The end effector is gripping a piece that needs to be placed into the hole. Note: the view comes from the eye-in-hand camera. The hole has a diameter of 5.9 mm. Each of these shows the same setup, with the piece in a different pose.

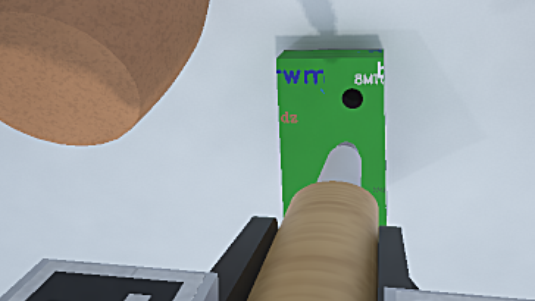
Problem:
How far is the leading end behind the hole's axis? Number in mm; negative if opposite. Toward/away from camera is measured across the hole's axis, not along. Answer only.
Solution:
3.4
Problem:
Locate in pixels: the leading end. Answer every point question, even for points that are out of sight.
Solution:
x=346, y=151
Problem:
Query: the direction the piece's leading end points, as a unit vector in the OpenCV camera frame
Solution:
[0.09, -0.05, 0.99]

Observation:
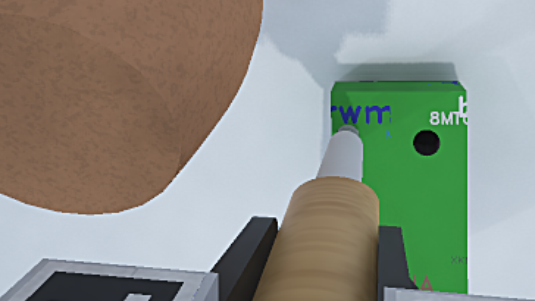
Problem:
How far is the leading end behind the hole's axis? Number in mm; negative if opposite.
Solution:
-2.5
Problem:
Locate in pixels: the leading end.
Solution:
x=348, y=134
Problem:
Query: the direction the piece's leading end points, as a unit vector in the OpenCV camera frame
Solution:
[0.10, -0.14, 0.98]

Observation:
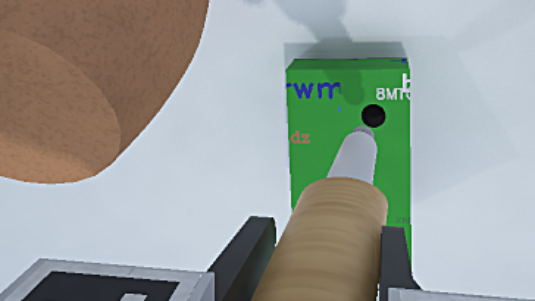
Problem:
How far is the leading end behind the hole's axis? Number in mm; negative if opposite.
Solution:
1.1
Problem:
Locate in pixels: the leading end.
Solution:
x=363, y=135
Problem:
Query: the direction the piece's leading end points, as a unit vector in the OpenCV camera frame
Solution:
[0.15, -0.14, 0.98]

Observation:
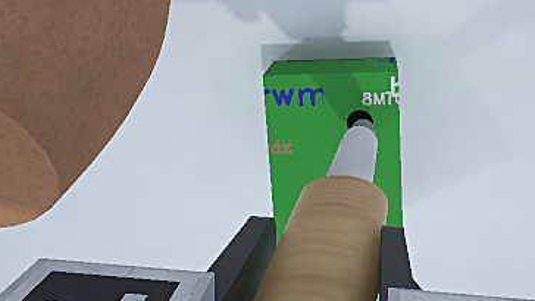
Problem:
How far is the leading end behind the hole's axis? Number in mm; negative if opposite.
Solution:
1.0
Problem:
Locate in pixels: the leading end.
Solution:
x=364, y=128
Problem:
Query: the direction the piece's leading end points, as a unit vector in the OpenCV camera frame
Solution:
[0.16, -0.18, 0.97]

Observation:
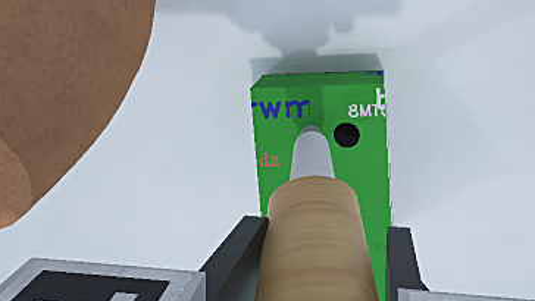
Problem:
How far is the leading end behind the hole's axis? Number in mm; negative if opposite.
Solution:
2.2
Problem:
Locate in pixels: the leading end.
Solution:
x=311, y=134
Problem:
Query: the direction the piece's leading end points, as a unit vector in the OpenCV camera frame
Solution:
[-0.05, -0.14, 0.99]

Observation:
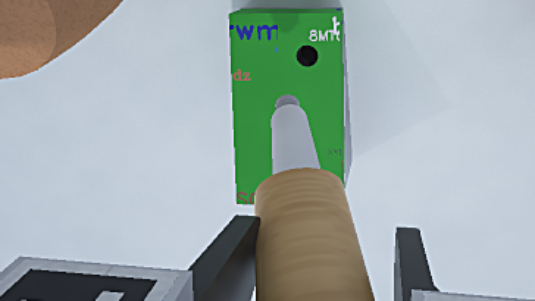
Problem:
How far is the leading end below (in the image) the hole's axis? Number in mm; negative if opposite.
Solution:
5.3
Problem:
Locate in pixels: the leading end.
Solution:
x=286, y=102
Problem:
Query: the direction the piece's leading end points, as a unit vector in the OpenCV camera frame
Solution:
[-0.14, -0.31, 0.94]

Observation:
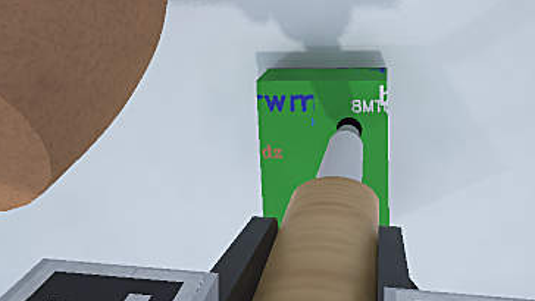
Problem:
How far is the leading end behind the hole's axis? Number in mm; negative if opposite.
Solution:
0.0
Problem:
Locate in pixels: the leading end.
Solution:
x=348, y=134
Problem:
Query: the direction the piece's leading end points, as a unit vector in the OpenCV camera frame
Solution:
[0.10, -0.14, 0.98]

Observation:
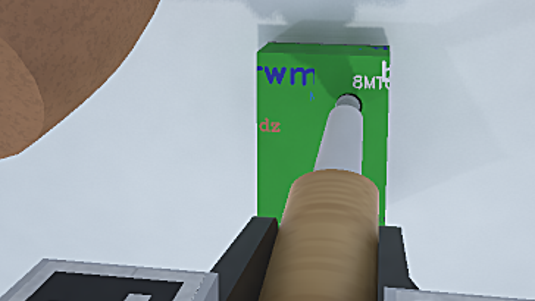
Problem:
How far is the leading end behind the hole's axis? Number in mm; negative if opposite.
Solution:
-1.2
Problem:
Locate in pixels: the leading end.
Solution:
x=348, y=103
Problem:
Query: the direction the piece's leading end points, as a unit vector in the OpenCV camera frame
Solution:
[0.10, -0.31, 0.95]
